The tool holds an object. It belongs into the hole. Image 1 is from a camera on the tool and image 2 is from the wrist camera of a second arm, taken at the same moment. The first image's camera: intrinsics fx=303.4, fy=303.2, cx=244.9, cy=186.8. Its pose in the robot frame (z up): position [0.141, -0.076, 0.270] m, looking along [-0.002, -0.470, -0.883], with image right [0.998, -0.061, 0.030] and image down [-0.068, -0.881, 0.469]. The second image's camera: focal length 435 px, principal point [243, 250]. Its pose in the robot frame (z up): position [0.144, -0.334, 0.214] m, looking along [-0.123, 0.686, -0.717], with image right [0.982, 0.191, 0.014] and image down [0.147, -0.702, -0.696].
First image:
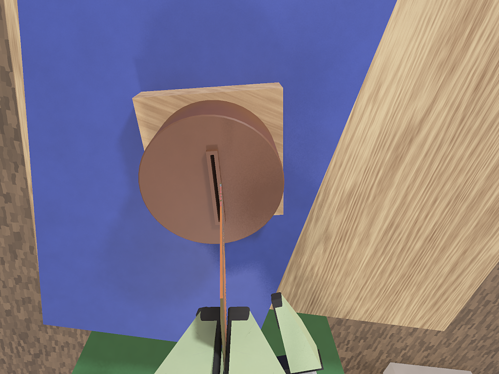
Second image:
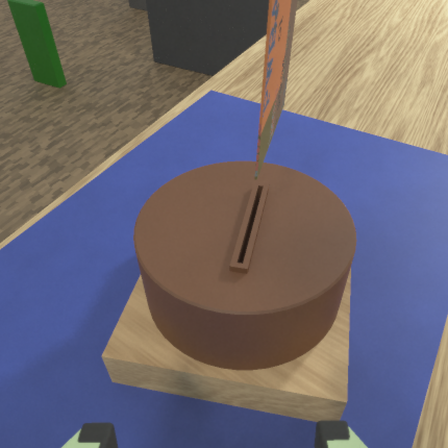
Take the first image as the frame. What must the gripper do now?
Tilt the object's back end 3° left and 2° toward the camera, pivoting on its tip. Twist it 3° counterclockwise, as seen from its back end. Move the object 0.60 cm left and 0.31 cm away from the camera. Then slide it straight in.
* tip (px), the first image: [222, 221]
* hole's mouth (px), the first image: [216, 190]
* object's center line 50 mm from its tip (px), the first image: [223, 287]
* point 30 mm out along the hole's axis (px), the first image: [213, 212]
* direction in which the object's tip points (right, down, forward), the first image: [-0.07, -0.50, 0.86]
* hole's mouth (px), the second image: [251, 220]
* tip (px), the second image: [270, 138]
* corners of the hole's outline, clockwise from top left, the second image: [258, 185], [263, 186], [242, 263], [236, 262]
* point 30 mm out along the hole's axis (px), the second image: [253, 168]
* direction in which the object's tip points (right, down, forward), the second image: [-0.05, 0.66, 0.75]
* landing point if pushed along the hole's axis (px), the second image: [265, 219]
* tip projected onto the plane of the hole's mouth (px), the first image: [224, 187]
